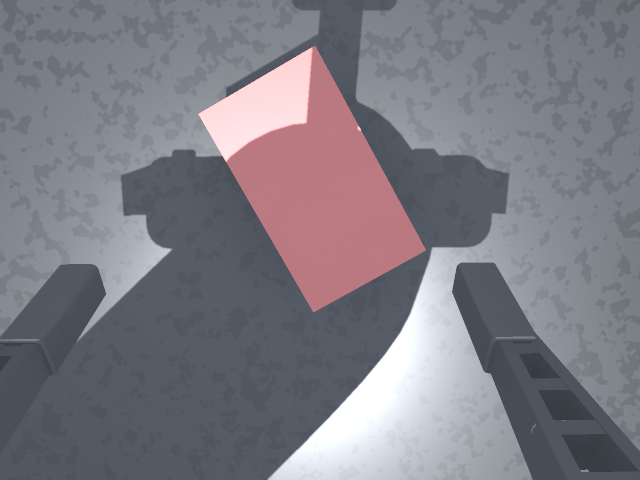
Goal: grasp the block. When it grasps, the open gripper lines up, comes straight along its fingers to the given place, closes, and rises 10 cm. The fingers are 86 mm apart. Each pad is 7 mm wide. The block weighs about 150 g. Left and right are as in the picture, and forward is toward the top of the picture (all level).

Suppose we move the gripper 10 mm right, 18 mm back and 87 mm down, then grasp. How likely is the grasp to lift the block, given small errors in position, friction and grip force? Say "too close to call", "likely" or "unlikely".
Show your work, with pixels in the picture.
Open fingertips: (219, 281) and (417, 280)
Their height above the table: 6 mm
Way in: clear.
The fingers overlap it by 13 mm from their tips.
They meet a corner or a slope.
That's too steep for friction to hold.
Answer: unlikely
